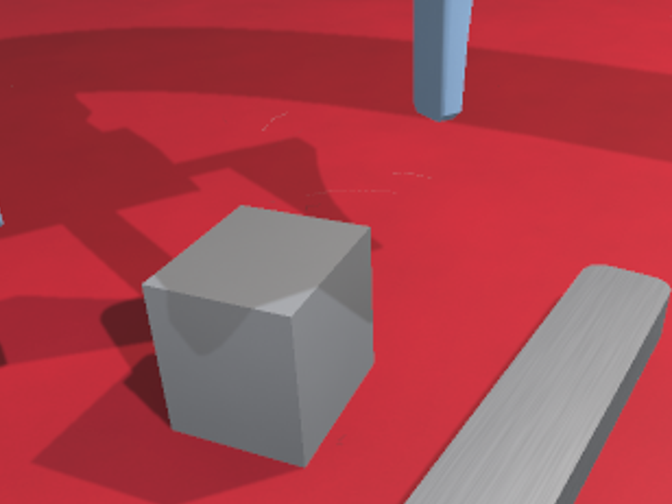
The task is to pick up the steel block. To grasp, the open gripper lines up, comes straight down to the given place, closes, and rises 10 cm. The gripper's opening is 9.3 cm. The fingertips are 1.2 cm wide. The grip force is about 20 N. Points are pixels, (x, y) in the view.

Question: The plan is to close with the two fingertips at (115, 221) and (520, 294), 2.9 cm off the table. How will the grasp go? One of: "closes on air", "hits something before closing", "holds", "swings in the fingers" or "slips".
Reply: holds
